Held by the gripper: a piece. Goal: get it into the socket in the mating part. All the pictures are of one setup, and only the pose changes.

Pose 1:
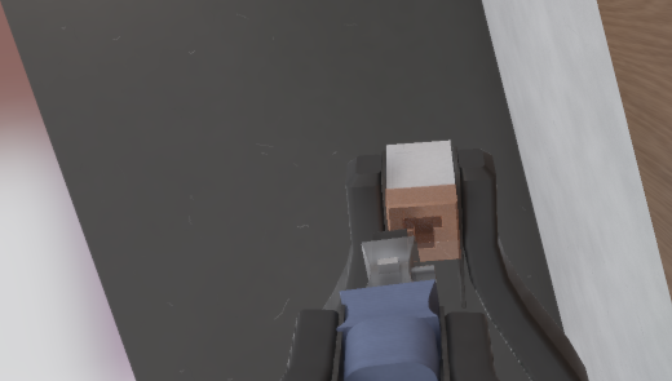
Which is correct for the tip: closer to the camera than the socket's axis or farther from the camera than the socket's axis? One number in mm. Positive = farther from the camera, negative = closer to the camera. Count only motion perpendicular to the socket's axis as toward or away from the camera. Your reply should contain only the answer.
+0.1

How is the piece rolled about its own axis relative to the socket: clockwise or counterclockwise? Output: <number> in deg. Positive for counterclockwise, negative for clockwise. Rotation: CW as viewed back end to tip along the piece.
+3.7

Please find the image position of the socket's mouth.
(424, 233)

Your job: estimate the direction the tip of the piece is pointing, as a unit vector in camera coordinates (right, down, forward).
[-0.01, -0.42, 0.91]

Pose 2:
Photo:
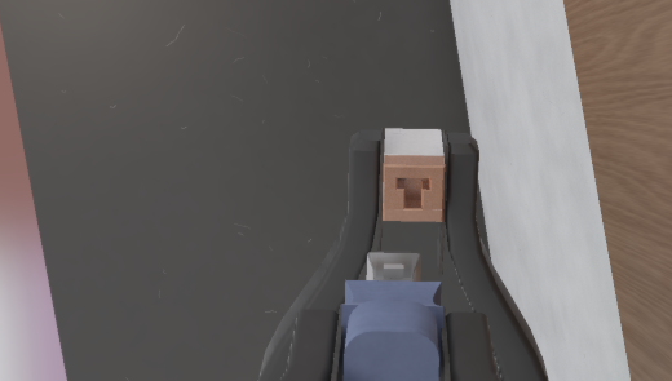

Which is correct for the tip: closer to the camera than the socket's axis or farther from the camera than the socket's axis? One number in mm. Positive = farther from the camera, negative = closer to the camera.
+2.0

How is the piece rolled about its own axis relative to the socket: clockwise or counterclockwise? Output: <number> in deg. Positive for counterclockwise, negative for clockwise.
0.0

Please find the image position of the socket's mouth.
(413, 194)

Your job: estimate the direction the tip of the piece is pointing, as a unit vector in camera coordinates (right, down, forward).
[0.01, -0.20, 0.98]

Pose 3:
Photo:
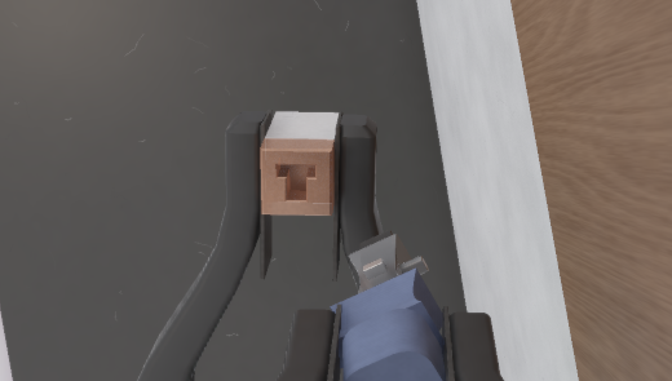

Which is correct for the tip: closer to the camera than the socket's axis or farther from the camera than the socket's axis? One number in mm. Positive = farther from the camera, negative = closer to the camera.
+9.4

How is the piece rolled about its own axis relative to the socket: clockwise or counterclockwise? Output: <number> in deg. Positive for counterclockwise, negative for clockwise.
+27.2

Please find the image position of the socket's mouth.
(296, 183)

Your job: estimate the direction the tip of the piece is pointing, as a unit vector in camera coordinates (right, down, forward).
[-0.07, -0.38, 0.92]

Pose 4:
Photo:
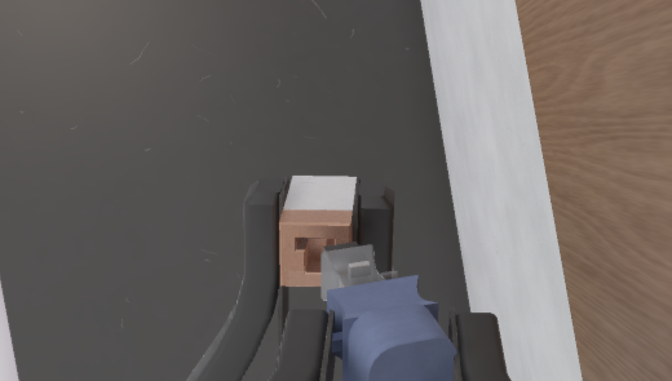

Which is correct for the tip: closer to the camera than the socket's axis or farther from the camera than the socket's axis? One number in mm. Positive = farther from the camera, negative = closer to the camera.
-0.9

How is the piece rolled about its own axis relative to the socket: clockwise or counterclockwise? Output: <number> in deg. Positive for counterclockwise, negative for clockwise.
0.0

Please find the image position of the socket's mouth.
(315, 256)

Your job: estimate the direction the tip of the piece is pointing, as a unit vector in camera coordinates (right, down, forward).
[-0.34, -0.29, 0.89]

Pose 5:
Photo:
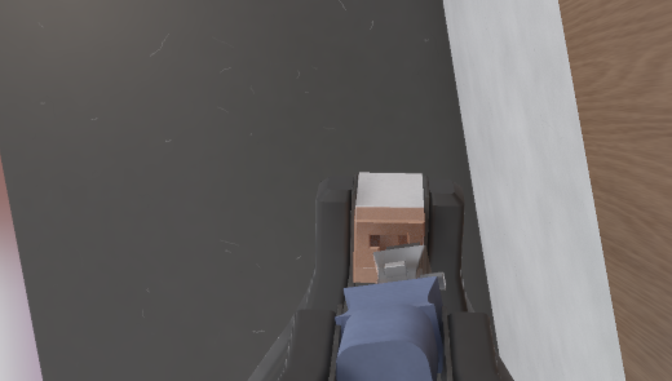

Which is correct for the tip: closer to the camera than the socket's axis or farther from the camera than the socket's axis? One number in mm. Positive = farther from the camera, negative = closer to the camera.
+0.1

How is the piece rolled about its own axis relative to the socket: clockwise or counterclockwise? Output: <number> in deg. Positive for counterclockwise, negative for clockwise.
+12.2

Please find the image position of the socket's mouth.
(388, 252)

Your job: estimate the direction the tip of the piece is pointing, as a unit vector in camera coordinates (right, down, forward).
[0.09, -0.28, 0.96]

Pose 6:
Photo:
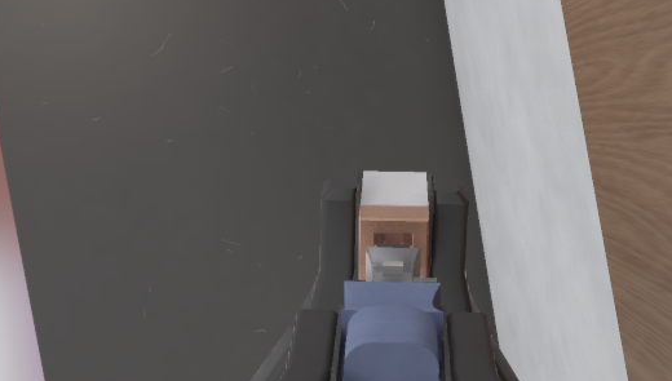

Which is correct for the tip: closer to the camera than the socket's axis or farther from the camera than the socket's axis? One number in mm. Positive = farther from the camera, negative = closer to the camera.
0.0

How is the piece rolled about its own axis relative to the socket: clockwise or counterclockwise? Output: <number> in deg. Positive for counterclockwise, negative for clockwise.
0.0

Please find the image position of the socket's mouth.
(393, 250)

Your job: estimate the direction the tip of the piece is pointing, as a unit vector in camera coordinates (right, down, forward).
[0.01, -0.28, 0.96]

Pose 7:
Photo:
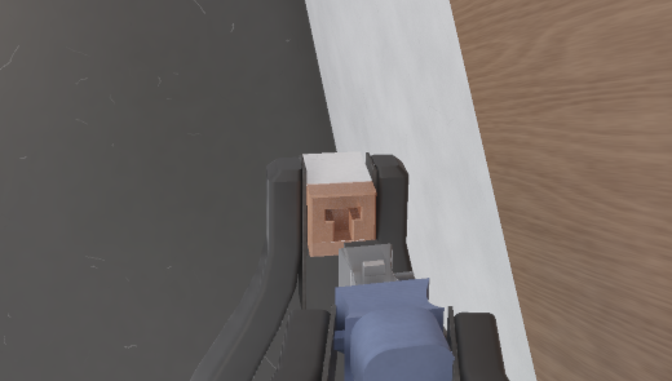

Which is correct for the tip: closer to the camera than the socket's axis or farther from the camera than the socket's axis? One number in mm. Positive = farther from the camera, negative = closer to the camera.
+0.5

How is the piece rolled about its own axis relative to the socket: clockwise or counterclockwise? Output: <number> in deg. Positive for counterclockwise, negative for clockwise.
+0.1

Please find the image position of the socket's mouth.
(343, 225)

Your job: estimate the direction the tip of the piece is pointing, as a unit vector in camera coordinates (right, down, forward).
[-0.23, -0.32, 0.92]

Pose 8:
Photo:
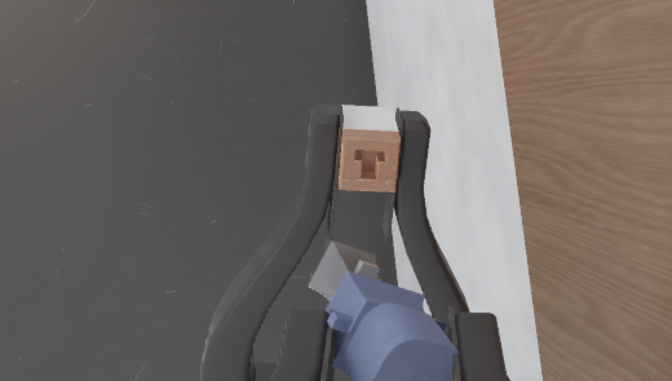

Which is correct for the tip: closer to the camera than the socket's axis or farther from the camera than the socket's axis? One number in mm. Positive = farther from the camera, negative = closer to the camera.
-2.3

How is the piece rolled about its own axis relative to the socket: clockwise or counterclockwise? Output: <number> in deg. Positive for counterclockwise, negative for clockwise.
-23.9

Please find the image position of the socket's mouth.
(370, 165)

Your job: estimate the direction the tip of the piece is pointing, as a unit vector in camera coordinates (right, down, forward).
[-0.38, -0.31, 0.87]
